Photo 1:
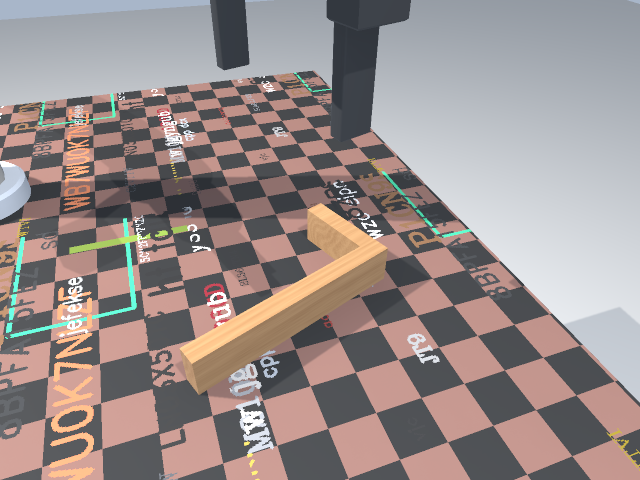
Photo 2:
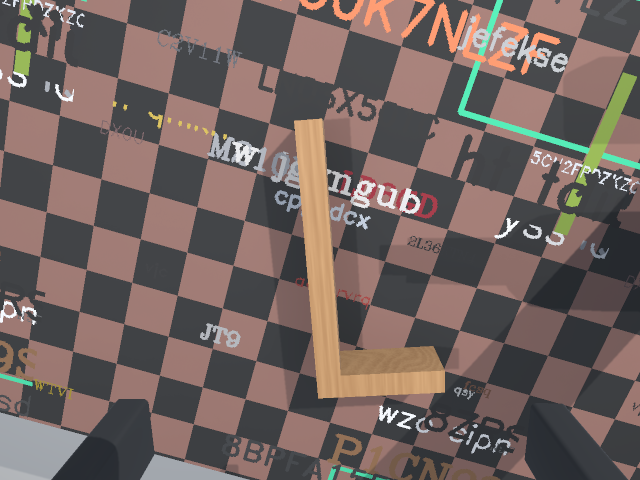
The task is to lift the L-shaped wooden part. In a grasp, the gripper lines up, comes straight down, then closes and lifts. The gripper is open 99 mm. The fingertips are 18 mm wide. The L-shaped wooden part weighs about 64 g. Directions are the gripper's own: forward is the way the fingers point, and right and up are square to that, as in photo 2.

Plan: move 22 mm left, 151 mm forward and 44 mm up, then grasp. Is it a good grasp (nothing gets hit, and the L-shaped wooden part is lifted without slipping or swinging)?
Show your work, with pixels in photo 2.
Open fingertips: (214, 193) and (382, 191)
Their height above the table: 16 mm
Way in: clear.
The fingers overlap it by 15 mm from their tips.
Width at the pads: 17 mm
Once gripped, the pads press on it head-on.
Weight: about 64 g
Center of mass: (340, 293), 64 mm horizontally from the middle of where it's gripped
The pads can hold that.
Answer: Yes

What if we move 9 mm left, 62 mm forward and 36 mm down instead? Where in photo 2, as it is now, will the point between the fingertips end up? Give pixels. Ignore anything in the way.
(314, 405)

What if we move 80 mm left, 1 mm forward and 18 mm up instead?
(34, 365)
